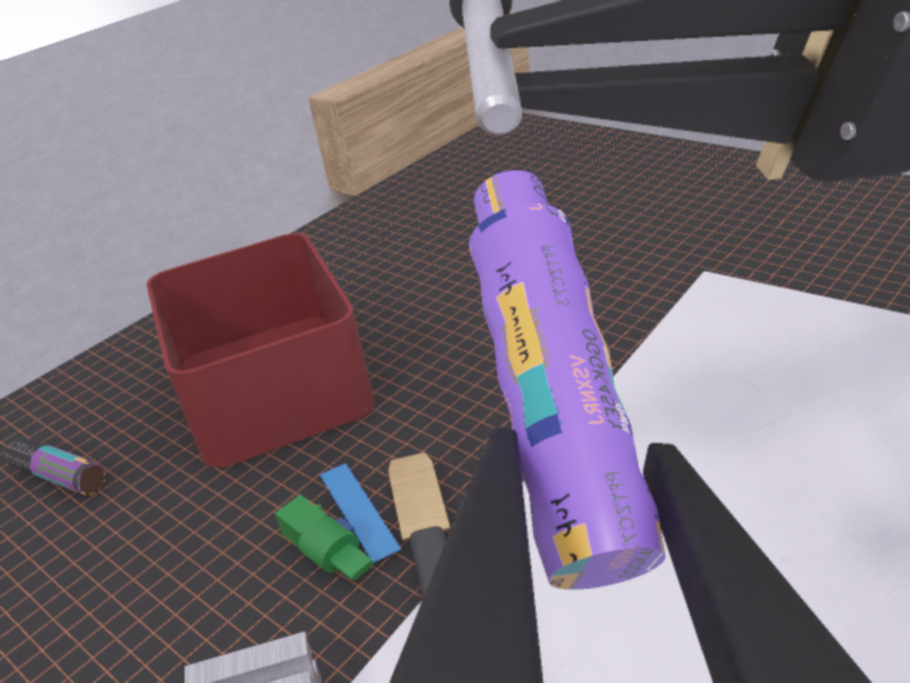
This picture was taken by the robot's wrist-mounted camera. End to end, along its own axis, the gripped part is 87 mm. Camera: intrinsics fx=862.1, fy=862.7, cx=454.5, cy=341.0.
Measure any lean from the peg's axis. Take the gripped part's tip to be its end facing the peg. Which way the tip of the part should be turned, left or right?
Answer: It should be turned to the right.

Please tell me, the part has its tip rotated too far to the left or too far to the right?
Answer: Too far to the left.

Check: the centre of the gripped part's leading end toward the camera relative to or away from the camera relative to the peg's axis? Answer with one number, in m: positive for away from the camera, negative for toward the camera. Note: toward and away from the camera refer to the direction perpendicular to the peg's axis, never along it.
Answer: 0.0028

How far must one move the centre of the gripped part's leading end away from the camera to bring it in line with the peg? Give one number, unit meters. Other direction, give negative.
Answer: -0.0028

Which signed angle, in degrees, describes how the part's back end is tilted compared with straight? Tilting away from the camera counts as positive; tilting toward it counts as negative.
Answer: +11°

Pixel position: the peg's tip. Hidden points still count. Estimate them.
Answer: (499, 118)

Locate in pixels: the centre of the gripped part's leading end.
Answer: (508, 194)

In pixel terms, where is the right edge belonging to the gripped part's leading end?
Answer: (542, 186)

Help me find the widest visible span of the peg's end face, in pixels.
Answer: 34 px

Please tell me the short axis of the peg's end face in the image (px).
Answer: 29 px

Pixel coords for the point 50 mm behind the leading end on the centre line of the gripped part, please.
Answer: (558, 385)

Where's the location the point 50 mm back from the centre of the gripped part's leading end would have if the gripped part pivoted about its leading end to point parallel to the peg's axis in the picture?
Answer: (533, 360)

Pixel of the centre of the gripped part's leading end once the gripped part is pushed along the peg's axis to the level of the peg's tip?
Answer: (497, 128)
